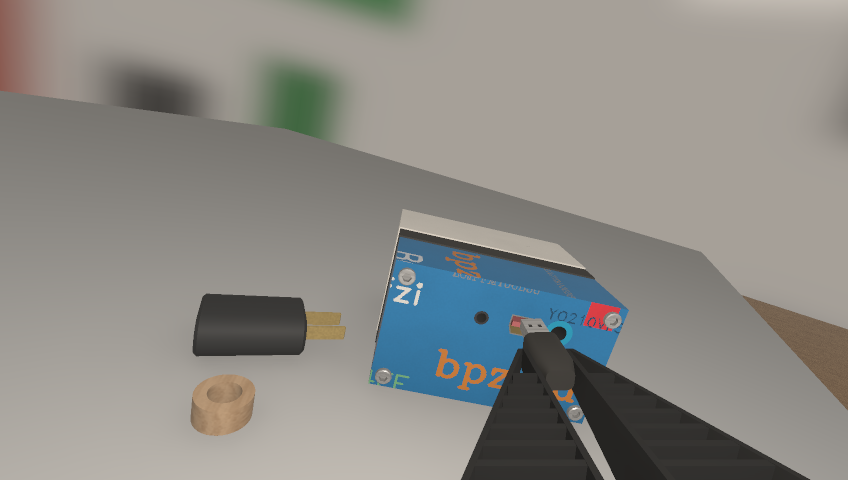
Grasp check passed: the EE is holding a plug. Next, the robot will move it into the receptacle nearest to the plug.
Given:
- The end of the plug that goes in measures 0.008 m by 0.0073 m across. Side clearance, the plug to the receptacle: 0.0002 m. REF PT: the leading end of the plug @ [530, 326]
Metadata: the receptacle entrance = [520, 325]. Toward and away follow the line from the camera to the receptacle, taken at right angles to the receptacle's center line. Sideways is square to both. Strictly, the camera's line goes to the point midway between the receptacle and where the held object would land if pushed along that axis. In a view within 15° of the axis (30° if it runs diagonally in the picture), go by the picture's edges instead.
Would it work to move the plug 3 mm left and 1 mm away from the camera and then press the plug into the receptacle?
Not yet. Twist the plug 13° clockwise, as seen from its back end. Then make that move, and push it straight in.
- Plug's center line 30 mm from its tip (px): [556, 374]
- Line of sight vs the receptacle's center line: 32°
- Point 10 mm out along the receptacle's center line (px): [526, 338]
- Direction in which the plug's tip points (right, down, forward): [-0.03, -0.30, 0.95]
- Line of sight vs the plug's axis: 34°
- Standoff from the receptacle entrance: 6 mm
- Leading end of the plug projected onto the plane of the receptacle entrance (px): [526, 319]
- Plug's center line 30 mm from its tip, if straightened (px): [555, 372]
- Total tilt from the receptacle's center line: 1°
